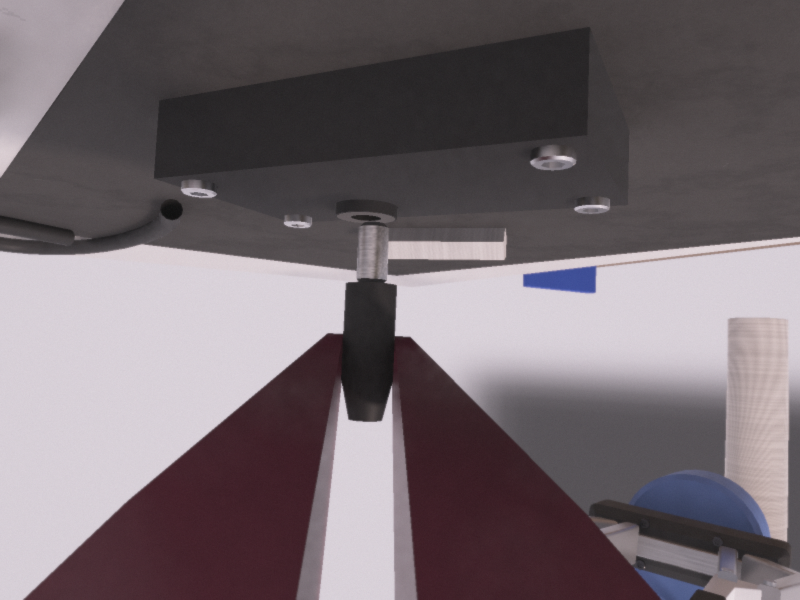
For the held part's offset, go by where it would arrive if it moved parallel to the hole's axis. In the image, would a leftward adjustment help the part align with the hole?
Yes
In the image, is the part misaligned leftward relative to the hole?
No
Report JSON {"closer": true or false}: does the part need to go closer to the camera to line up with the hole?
{"closer": false}
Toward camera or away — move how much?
13.1 mm away from the camera.
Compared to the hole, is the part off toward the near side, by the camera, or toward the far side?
Toward the near side, 13.1 mm.
